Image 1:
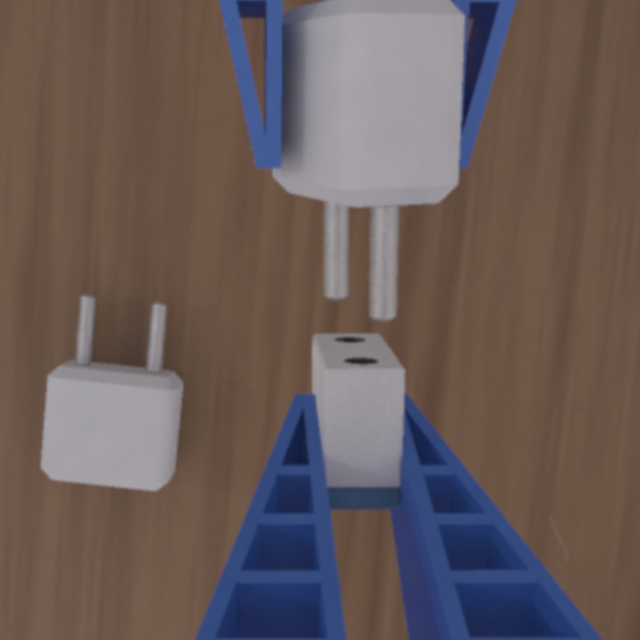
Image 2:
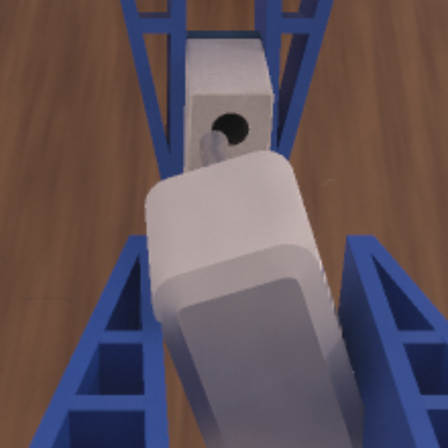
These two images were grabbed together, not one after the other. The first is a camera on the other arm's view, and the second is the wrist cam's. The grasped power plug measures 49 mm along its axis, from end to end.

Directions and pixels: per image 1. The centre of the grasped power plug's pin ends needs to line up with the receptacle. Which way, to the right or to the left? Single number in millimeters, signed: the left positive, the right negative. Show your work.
Tip at (358, 307), receptacle at (355, 349)
Gap along the axis ≈ 7.8 mm
Pushed straight in, it lands at (356, 352)
Its miss has a component of 1.8 px to the right
Scale that way ≈ 5.78 px/mm
Offset = 1.8 / 5.78 = 0.3 mm
Answer: 0.3
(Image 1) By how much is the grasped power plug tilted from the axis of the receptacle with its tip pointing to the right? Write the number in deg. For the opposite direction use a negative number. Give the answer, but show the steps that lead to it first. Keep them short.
Tip at (358, 307)
30 mm back along its center line: (360, 126)
If it were straight, that would be at (362, 126)
The difference has a component of 2.1 px to the left
At about 6.14 px/mm, that's 2.1 / 6.14 = 0.3 mm
Its tail end leans asin(0.3 / 30) = 1° that way, so its tip points to the right
Answer: 1
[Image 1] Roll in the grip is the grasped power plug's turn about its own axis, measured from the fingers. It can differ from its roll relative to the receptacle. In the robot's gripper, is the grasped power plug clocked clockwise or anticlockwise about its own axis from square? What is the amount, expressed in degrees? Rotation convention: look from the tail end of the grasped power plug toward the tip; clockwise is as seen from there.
19° anticlockwise
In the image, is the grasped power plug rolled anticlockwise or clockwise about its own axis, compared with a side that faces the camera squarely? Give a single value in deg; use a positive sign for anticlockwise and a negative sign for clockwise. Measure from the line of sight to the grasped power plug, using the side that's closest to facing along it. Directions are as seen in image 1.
25
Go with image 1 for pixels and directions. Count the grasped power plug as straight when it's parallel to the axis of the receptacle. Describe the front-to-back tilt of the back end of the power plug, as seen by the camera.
Leaning toward the camera
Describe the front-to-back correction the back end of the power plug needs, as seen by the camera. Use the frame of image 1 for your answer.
Leaning away from the camera
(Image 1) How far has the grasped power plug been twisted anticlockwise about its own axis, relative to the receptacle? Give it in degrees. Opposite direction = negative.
19
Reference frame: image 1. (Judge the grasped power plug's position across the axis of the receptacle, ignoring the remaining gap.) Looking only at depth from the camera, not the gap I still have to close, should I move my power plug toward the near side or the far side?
Toward the far side.
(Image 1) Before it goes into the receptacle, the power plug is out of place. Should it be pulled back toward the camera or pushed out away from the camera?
Pushed out
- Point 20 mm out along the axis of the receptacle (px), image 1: (358, 234)
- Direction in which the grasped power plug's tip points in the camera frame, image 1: [0.01, 0.96, 0.27]
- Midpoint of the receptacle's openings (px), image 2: (227, 182)
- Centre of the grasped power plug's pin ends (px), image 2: (231, 194)
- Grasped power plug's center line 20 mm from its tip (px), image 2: (244, 262)
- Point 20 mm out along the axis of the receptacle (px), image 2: (237, 251)
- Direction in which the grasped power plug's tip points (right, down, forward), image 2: [-0.02, -0.49, 0.87]
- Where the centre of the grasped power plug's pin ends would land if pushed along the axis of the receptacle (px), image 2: (227, 169)
